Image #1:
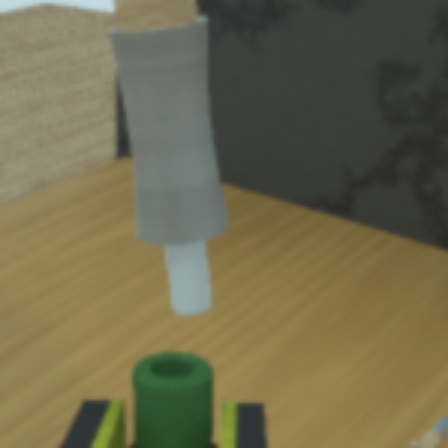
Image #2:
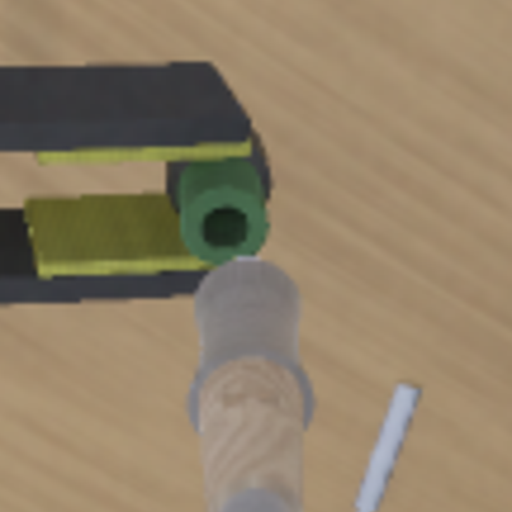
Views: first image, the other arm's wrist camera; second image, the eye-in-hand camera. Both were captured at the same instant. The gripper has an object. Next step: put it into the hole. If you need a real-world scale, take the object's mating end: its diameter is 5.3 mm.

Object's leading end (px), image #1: (192, 306)
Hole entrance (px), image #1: (173, 367)
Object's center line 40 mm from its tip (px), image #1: (154, 3)
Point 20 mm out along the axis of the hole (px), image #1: (173, 224)
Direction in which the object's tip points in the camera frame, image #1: [0.10, 0.89, 0.44]
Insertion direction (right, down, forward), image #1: [-0.02, 0.92, 0.38]
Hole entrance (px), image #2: (225, 228)
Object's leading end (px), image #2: (246, 274)
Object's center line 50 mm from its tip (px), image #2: (252, 461)
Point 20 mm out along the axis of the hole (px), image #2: (235, 303)
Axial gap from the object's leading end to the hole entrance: 8 mm
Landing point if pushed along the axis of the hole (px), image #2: (241, 245)
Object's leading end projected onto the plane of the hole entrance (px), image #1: (192, 361)
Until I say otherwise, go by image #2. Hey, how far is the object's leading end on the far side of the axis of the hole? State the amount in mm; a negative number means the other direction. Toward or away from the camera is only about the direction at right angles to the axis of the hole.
3
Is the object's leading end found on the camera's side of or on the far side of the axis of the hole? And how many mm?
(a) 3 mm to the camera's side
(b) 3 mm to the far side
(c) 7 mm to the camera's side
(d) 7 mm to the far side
b
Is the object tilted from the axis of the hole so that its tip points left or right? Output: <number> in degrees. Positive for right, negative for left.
2
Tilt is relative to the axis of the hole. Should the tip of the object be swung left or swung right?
It should be swung left.
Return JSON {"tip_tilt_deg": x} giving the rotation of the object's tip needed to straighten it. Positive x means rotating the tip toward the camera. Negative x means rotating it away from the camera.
{"tip_tilt_deg": 8}
